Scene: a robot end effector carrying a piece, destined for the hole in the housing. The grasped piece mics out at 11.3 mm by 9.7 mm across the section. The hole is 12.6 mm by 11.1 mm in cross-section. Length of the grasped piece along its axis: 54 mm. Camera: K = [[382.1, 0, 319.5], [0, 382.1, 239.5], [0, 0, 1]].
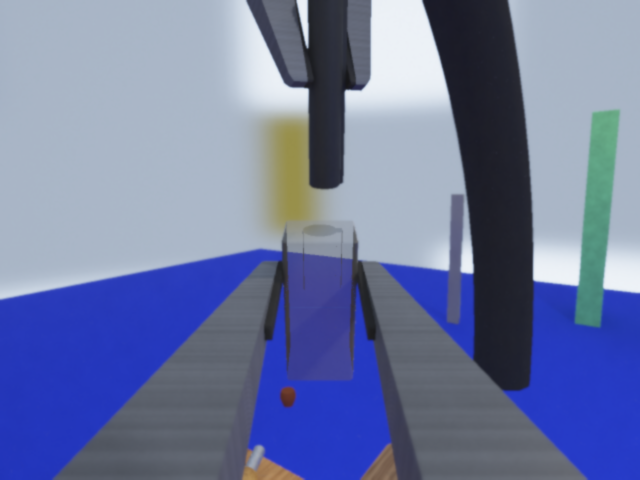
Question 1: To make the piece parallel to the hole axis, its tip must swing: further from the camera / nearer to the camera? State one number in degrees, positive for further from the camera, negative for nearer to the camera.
0
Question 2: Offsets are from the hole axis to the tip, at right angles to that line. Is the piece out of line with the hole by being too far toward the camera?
No
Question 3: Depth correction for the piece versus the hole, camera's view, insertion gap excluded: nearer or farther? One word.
nearer
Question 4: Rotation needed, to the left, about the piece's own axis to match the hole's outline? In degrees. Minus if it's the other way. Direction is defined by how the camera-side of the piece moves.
+32
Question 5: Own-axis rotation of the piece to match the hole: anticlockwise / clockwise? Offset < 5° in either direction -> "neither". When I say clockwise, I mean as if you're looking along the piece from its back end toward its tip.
clockwise
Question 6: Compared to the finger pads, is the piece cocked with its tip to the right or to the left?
right
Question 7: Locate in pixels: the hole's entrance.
(319, 230)
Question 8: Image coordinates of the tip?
(324, 185)
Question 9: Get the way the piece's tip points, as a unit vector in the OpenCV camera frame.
[0.00, 0.93, 0.38]
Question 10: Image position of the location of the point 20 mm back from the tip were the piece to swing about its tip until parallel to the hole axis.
(324, 119)
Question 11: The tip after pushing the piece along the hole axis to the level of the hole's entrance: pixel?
(324, 226)
